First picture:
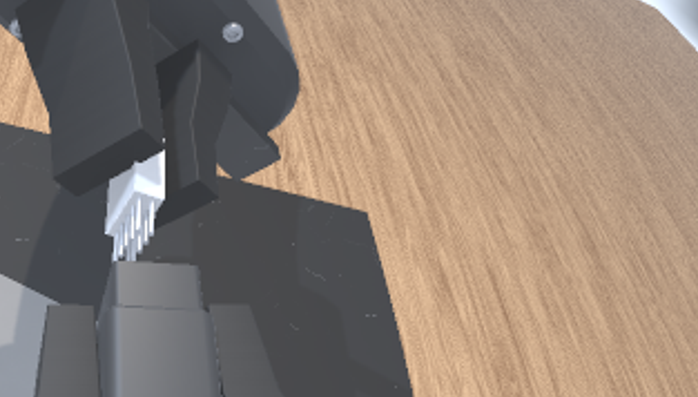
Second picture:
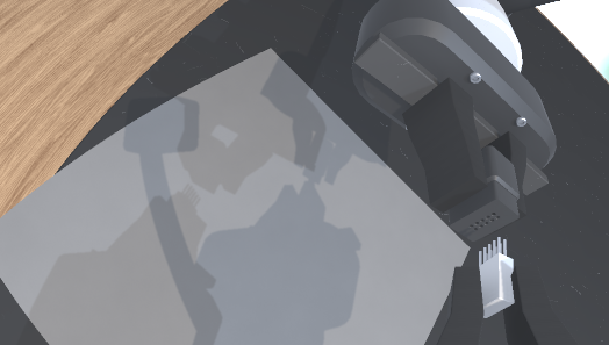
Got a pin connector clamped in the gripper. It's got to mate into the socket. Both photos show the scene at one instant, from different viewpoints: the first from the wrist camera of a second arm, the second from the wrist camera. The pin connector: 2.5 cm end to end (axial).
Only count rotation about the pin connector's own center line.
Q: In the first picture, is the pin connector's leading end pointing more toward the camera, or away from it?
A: Toward
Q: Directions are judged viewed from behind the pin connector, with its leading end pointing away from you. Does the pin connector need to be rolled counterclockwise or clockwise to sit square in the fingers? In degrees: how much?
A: Counterclockwise, 29°
